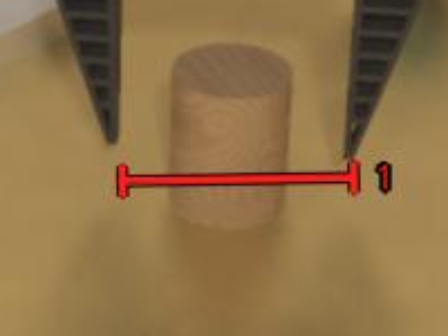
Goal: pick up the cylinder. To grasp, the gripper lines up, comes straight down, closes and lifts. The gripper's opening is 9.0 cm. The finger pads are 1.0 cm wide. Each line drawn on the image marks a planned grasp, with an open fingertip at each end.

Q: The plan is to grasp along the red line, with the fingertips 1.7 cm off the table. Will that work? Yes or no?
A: Yes
